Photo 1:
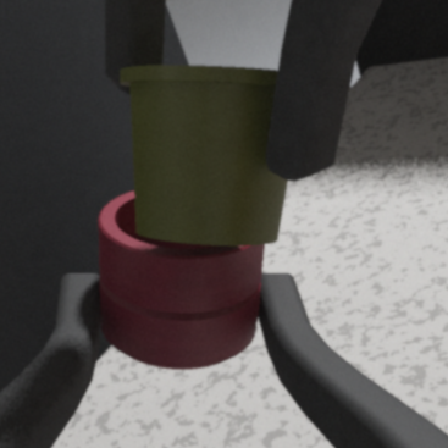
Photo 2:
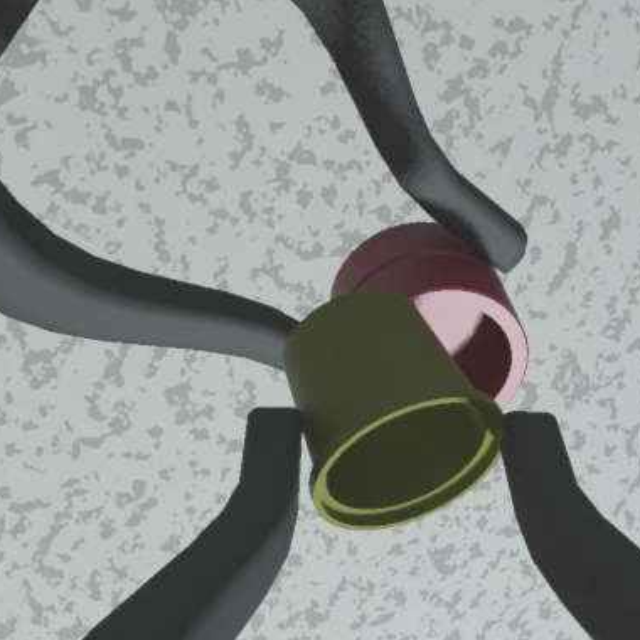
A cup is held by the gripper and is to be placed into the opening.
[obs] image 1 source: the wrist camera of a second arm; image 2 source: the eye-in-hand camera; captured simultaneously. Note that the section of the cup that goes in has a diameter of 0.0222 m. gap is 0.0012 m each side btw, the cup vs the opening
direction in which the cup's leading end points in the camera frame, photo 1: [-0.05, 0.98, 0.18]
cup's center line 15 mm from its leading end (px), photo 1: (212, 138)
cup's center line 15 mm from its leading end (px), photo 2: (387, 416)
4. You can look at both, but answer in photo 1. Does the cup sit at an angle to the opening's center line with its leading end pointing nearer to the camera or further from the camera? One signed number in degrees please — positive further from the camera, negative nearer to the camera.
-19.4
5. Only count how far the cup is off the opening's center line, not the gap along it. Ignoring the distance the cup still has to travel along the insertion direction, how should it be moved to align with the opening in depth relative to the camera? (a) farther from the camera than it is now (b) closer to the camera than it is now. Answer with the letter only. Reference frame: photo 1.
a
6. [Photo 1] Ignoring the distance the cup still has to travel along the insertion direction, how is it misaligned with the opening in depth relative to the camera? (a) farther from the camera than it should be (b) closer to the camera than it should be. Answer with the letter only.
b
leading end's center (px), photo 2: (352, 342)
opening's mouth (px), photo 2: (438, 368)
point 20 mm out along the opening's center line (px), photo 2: (465, 445)
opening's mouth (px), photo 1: (182, 217)
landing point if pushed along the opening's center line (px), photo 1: (204, 265)
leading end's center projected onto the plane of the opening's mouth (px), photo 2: (347, 323)
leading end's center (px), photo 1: (206, 235)
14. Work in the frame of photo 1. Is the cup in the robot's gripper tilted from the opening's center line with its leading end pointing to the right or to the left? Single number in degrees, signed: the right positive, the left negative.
-0.7
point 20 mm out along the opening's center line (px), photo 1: (186, 109)
